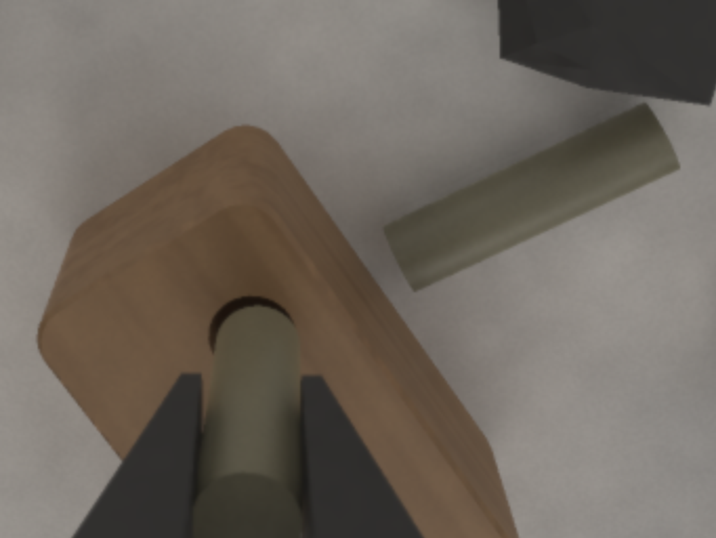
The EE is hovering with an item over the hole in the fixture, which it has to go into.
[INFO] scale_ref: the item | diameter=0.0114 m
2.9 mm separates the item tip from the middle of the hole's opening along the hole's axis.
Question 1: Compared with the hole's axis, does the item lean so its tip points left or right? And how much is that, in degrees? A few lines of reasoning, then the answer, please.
Tip at [258, 346]
30 mm back along its center line: [250, 455]
If it were straight, that would be at [256, 471]
The difference has a component of 5.6 px left
At about 8.9 px/mm, that's 5.6 / 8.9 = 0.6 mm
Its tail end leans asin(0.6 / 30) = 1° that way, so its tip points right
Final answer: right, 1°
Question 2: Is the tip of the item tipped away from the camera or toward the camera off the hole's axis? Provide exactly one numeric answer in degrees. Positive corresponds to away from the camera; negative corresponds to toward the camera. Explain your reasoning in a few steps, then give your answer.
If it were straight, the item would be seen about 27° from end-on
It's seen about 24° from end-on
Its tail end leans 27 - 24 = 3° toward the camera, so its tip points away from the camera
Final answer: 3
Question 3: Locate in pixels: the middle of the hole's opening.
[252, 336]
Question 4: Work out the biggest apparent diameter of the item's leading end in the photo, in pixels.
84 px
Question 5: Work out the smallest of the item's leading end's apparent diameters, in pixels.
79 px
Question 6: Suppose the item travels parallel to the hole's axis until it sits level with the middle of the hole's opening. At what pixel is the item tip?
[258, 335]
